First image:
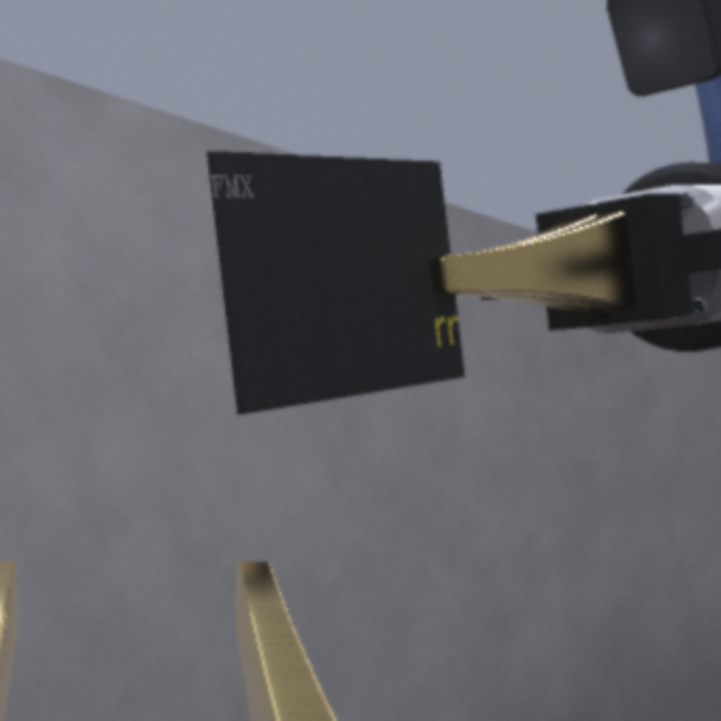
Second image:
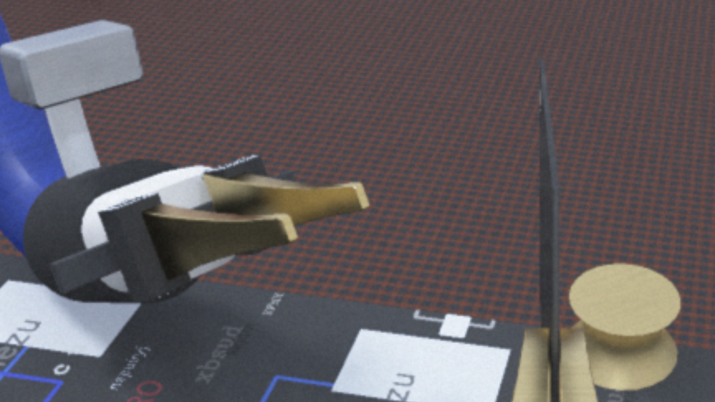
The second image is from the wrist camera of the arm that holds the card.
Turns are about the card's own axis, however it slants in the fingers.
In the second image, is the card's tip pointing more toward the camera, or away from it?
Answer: away
